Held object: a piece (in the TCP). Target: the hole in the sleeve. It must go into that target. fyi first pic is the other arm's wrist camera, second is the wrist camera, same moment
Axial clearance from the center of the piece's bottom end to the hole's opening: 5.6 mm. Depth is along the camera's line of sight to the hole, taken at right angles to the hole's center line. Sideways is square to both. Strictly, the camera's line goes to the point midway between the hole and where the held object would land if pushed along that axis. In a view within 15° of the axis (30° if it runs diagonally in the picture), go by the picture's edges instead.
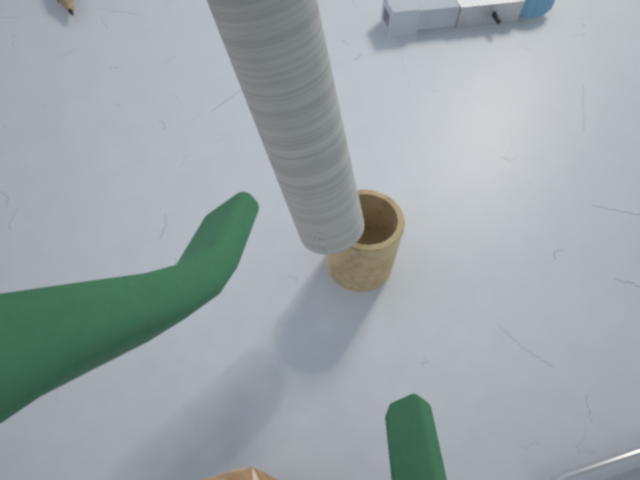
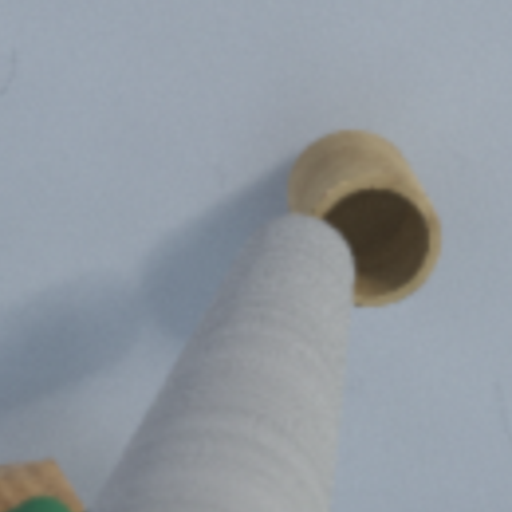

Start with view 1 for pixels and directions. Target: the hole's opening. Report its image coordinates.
(366, 218)
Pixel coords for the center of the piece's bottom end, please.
(331, 228)
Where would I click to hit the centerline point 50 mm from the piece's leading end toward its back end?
(279, 53)
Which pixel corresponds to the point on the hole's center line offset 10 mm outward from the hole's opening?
(370, 196)
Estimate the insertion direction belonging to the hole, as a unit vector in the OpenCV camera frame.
[-0.01, 0.55, 0.84]
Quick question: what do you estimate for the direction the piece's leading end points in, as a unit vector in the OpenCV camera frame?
[0.21, 0.62, 0.75]
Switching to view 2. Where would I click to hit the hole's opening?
(372, 243)
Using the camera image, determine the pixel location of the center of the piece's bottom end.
(295, 272)
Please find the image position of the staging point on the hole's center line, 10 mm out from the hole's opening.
(382, 267)
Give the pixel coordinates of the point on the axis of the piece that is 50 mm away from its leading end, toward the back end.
(269, 355)
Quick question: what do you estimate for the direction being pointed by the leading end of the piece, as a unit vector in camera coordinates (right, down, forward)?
[0.21, -0.31, 0.93]
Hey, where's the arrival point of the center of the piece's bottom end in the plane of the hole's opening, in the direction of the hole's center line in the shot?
(292, 258)
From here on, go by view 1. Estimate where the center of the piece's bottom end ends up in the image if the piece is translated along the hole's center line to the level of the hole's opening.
(330, 239)
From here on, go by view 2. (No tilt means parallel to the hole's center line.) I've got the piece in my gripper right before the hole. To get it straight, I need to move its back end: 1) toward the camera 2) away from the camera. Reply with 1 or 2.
2
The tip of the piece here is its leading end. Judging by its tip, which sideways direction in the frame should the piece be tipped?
Left
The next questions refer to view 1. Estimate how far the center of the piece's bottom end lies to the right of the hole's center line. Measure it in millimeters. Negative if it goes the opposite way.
-9
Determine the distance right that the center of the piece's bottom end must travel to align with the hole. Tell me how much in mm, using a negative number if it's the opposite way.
+9
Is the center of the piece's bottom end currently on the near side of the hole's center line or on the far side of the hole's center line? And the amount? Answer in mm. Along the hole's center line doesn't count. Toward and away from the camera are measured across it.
Near side, 9 mm
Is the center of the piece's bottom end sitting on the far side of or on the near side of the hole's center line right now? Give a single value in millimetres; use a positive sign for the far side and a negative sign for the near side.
-9
